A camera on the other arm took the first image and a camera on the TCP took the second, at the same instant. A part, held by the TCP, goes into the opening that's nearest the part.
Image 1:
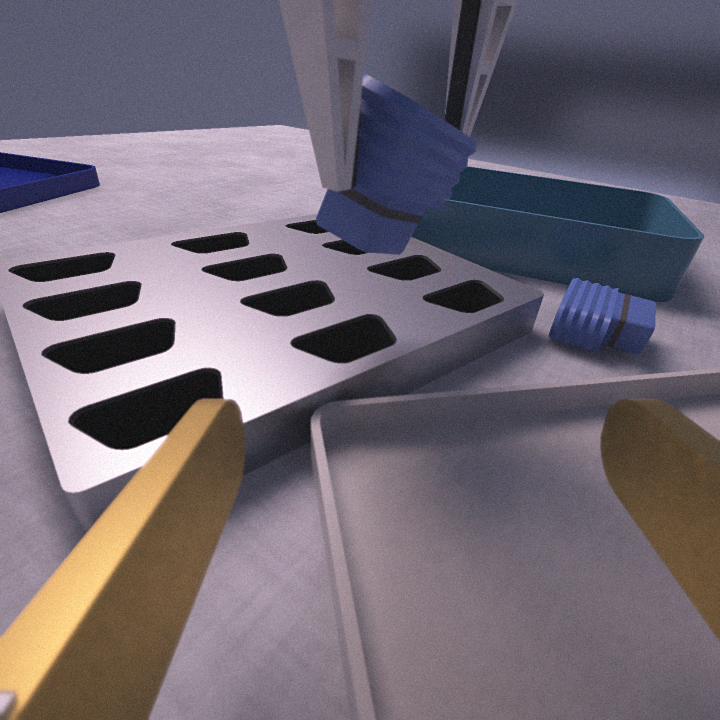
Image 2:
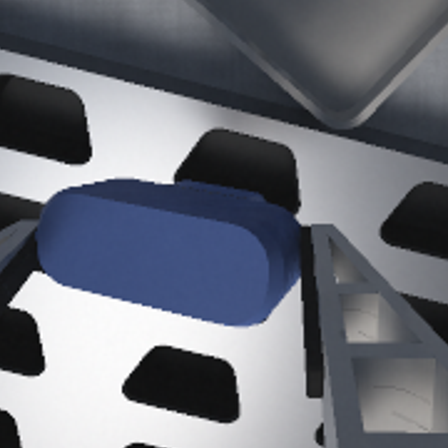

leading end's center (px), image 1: x=366, y=240
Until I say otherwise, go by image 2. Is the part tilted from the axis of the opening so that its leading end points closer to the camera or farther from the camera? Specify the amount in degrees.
farther, 13 deg
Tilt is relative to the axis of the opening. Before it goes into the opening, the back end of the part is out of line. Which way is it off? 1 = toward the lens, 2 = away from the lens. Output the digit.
1
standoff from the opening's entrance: 33.6 mm
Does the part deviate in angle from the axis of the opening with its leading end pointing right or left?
right
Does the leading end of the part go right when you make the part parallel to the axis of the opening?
no
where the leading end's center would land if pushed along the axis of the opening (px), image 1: x=359, y=336
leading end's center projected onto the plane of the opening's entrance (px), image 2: x=231, y=167
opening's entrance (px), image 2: x=242, y=171
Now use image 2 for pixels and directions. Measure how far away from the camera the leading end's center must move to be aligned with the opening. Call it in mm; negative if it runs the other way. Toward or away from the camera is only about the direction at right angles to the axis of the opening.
0.4
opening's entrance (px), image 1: x=351, y=338
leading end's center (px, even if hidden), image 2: x=219, y=220
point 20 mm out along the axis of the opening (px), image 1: x=354, y=284
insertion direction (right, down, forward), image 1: [-0.08, 0.82, 0.56]
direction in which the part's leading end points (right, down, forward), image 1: [-0.43, 0.77, 0.47]
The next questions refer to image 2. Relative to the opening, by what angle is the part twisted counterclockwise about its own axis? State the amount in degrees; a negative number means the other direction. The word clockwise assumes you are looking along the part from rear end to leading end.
9
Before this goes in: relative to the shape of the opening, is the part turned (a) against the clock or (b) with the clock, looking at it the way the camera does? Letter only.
a
